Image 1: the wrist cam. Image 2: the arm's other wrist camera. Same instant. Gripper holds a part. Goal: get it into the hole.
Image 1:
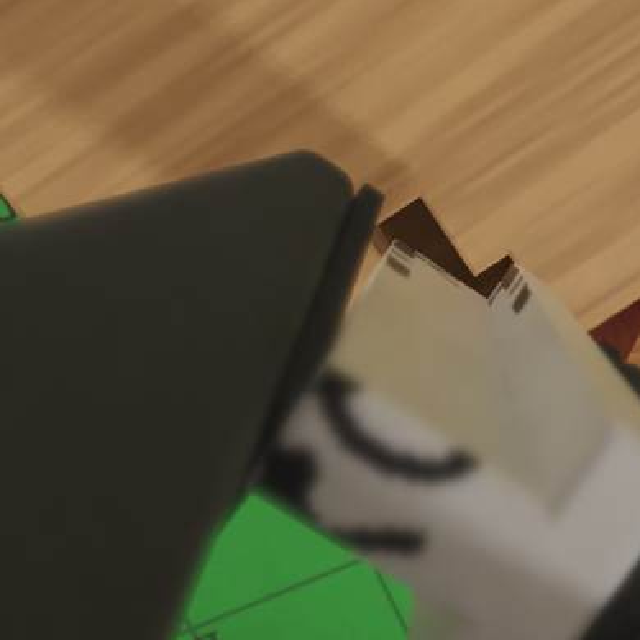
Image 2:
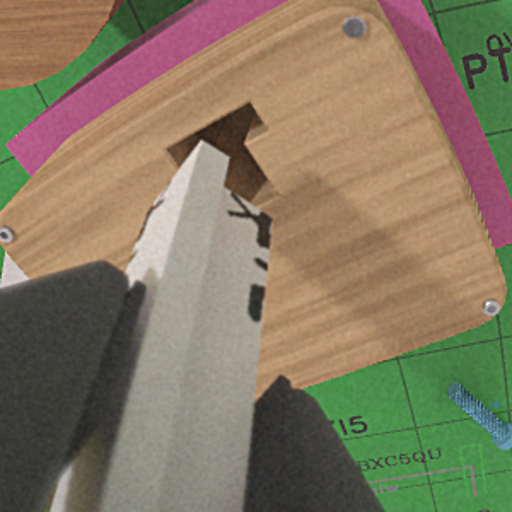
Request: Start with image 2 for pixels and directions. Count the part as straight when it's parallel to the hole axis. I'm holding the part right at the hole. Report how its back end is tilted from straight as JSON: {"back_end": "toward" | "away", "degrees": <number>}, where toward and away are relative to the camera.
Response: {"back_end": "away", "degrees": 6}
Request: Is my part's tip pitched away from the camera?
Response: No.
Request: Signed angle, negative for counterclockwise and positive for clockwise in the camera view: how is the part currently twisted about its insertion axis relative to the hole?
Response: -22°
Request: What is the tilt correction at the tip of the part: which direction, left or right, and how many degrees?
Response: Right, 4°
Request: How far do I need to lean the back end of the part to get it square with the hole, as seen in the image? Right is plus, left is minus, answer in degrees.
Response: -4°
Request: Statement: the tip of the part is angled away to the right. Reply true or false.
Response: false
